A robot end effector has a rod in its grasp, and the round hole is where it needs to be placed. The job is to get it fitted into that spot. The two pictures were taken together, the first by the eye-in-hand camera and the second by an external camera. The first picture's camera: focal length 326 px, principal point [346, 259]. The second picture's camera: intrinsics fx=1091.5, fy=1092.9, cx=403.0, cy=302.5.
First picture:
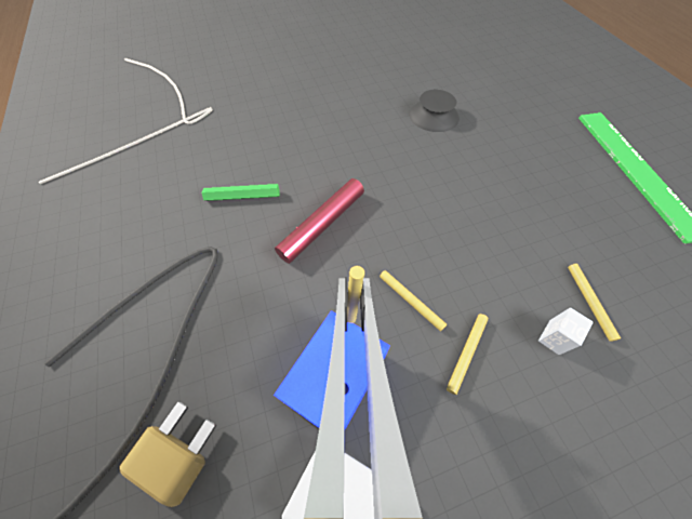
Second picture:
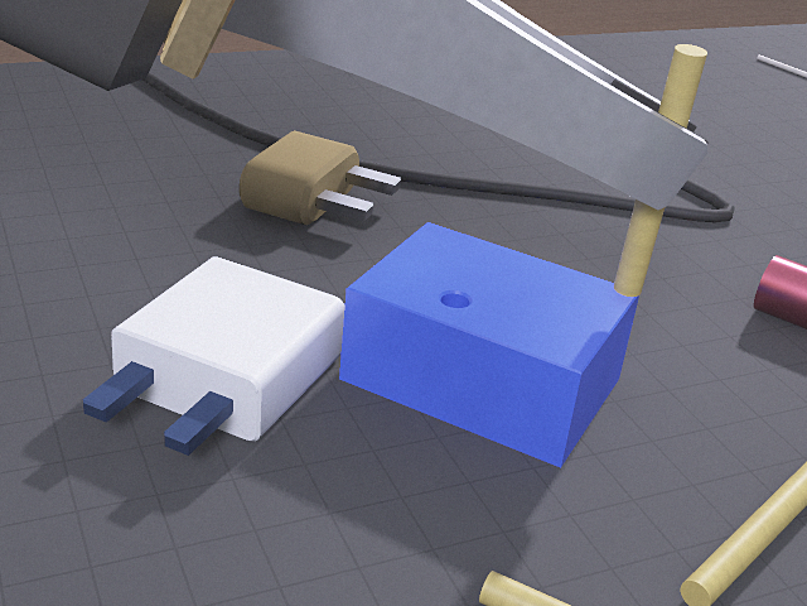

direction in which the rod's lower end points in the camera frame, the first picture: [-0.04, 0.51, 0.86]
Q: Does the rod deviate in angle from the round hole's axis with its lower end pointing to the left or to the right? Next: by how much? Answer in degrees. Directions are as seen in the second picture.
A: 1.4° left
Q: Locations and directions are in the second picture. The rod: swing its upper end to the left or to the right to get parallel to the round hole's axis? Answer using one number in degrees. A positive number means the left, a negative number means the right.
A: 1.4
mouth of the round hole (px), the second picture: [455, 299]
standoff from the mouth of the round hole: 7.7 mm
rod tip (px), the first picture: [350, 318]
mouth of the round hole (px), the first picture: [343, 388]
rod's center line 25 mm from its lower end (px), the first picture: [352, 302]
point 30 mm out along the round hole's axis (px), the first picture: [342, 379]
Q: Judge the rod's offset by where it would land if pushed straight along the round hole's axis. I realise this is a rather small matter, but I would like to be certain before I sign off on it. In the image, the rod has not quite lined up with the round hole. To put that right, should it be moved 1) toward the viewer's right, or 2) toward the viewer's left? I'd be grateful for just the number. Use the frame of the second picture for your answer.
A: 2
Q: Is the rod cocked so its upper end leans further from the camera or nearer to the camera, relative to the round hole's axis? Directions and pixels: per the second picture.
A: nearer
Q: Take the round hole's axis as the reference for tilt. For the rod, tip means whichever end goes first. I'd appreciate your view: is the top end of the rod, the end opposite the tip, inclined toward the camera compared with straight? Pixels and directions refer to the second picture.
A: Yes
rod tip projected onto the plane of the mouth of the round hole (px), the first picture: [350, 322]
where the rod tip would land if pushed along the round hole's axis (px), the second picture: [620, 316]
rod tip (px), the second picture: [627, 289]
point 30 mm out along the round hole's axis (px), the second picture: [470, 187]
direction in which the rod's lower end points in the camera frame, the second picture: [-0.11, 0.83, 0.55]
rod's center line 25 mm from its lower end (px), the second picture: [651, 197]
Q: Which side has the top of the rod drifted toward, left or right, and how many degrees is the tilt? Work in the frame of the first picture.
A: Right, 2.2°
